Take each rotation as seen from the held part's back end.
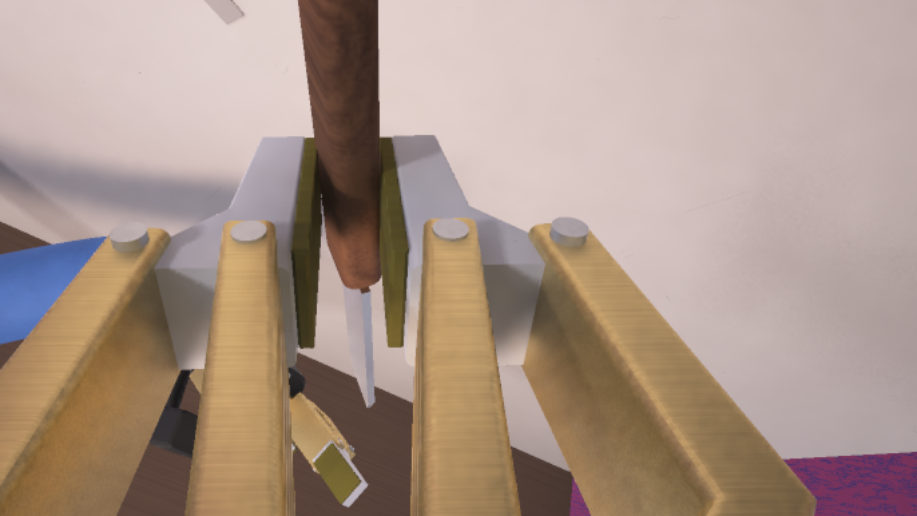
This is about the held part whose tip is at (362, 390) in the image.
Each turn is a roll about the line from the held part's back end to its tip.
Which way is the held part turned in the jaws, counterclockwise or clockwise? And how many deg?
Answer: Counterclockwise, 18°
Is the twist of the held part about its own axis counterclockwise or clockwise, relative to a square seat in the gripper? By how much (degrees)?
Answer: Counterclockwise, 18°
